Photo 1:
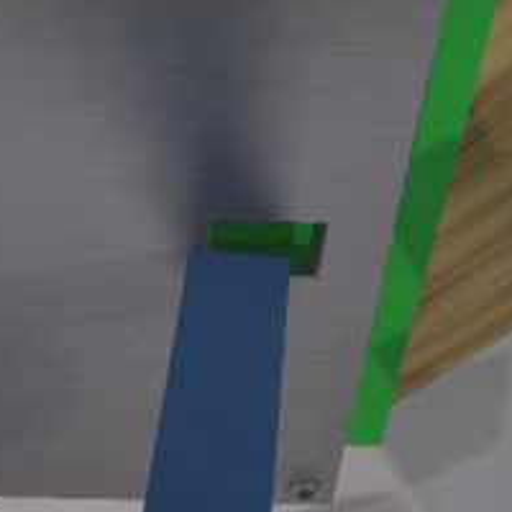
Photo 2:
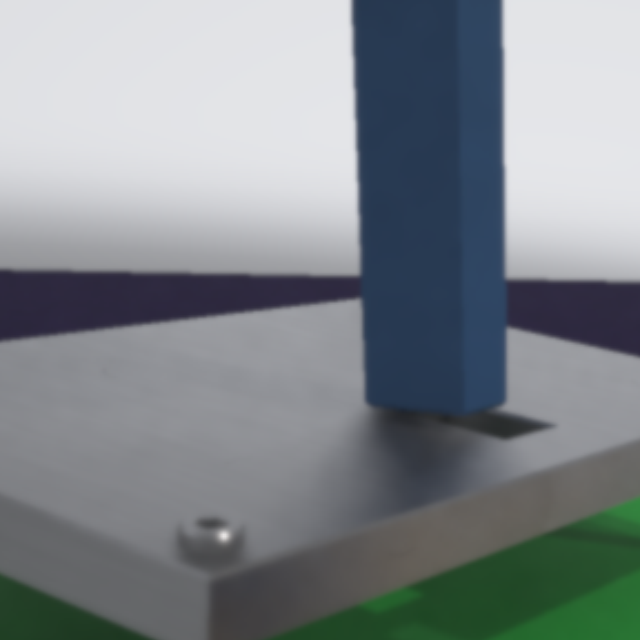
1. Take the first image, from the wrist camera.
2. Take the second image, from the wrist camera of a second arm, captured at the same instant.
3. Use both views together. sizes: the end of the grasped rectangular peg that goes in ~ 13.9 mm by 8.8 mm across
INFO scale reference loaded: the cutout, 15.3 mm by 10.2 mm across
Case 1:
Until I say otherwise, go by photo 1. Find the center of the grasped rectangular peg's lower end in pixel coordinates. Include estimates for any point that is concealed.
[239, 274]
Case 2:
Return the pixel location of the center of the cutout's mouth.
[264, 251]
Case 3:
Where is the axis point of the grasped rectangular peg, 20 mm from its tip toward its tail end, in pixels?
[225, 382]
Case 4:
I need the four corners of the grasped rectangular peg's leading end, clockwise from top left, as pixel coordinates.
[193, 249], [287, 257], [283, 298], [192, 290]
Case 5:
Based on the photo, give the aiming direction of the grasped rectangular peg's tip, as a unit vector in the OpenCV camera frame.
[0.13, -0.64, 0.76]
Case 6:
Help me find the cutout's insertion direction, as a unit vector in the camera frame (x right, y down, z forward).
[0.00, -0.65, 0.76]
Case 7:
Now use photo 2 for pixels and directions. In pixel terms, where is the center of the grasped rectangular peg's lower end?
[436, 406]
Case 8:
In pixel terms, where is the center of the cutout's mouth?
[476, 417]
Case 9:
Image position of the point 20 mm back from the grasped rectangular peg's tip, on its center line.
[432, 230]
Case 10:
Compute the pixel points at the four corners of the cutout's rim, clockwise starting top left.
[398, 409], [450, 397], [553, 425], [504, 438]
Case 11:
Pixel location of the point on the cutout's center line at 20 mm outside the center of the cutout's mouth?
[492, 245]
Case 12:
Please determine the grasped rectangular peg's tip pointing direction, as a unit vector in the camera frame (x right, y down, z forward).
[0.01, 0.97, 0.26]
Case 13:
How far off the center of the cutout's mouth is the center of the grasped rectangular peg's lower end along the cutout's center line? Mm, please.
1.1 mm
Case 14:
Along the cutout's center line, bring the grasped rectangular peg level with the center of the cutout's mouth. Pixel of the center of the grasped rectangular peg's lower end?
[435, 415]
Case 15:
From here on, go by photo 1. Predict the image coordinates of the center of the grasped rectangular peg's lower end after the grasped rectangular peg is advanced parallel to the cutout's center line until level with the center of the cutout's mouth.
[238, 269]
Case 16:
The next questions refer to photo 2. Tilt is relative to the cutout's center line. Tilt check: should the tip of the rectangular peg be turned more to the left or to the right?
left
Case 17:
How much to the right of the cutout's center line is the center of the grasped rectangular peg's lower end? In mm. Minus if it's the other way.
-4.7
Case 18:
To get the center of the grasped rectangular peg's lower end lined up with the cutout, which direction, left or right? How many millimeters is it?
right, 4.7 mm
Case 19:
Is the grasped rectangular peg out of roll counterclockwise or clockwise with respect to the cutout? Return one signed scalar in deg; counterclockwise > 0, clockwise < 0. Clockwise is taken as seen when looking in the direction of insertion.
2
